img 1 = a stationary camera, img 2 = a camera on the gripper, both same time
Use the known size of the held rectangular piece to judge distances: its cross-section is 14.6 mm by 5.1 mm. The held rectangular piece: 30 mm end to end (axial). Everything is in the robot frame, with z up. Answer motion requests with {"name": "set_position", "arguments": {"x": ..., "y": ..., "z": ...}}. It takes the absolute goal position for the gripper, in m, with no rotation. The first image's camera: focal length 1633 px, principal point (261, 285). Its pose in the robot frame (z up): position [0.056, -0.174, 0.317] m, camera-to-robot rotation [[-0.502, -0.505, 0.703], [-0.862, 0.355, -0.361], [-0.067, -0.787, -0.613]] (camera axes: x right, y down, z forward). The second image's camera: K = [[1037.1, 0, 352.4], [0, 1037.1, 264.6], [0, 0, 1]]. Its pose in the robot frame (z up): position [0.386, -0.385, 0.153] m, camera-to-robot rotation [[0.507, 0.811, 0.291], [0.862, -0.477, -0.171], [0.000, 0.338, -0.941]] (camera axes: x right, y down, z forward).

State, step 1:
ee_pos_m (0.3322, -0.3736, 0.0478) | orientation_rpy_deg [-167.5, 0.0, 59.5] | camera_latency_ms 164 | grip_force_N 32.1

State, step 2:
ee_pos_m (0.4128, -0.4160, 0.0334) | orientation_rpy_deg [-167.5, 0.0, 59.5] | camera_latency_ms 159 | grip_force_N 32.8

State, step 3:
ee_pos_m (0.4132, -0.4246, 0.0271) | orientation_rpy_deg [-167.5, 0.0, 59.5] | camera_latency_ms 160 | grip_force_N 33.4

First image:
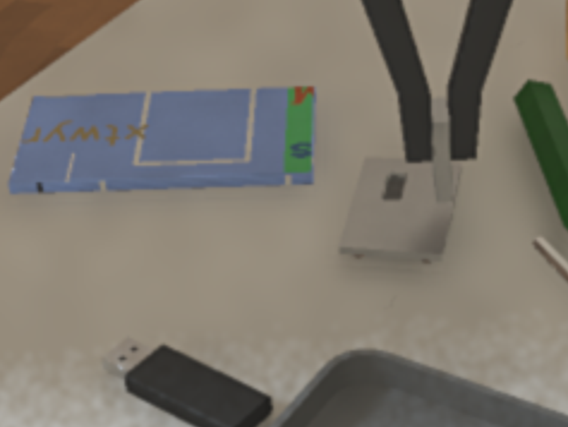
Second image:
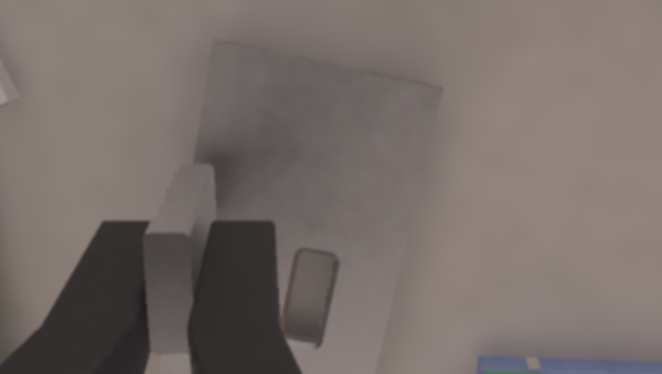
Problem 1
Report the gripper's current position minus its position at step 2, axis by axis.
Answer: (0.0004, -0.0086, -0.0063)
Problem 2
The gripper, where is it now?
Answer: (0.4132, -0.4246, 0.0271)
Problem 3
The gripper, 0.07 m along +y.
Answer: {"name": "set_position", "arguments": {"x": 0.4132, "y": -0.3546, "z": 0.0271}}
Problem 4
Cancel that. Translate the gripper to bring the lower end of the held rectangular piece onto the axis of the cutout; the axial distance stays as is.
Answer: {"name": "set_position", "arguments": {"x": 0.4347, "y": -0.4201, "z": 0.0271}}
